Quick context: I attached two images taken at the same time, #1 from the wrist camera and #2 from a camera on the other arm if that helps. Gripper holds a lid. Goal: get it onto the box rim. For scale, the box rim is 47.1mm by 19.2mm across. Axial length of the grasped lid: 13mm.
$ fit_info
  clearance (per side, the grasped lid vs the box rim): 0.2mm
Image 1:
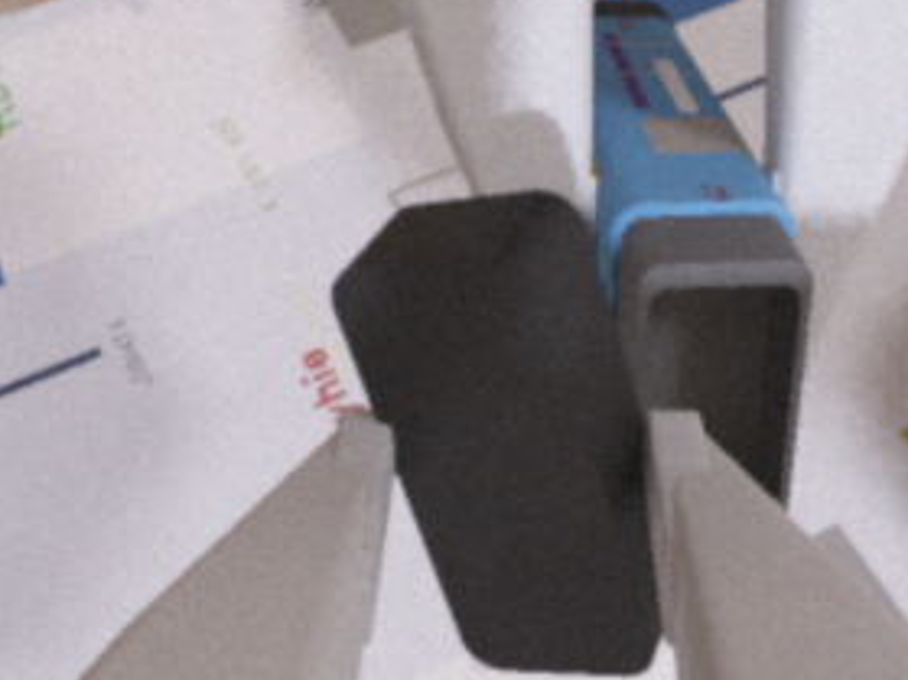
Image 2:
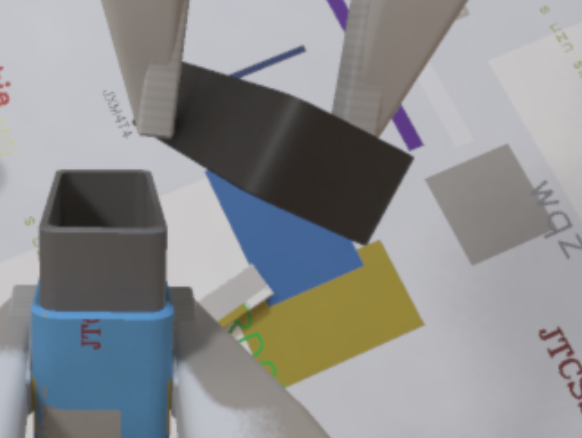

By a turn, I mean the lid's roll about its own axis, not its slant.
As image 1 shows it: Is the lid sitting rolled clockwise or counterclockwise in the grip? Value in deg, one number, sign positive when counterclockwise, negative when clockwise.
+18
